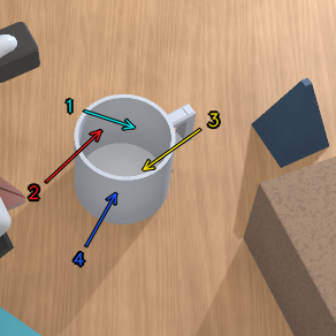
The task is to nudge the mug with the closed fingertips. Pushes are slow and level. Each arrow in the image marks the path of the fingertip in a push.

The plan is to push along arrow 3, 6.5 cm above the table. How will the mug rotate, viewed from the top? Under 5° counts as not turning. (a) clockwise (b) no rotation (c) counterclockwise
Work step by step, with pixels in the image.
The push goes from [199, 129] to [143, 169].
In the image, it goes mostly left.
The center of mass is at [128, 161]. Projected to the push's height, it's at [130, 140].
The push's line passes below the center of mass.
Pushing left, below the center of mass, turns it clockwise.
Answer: a
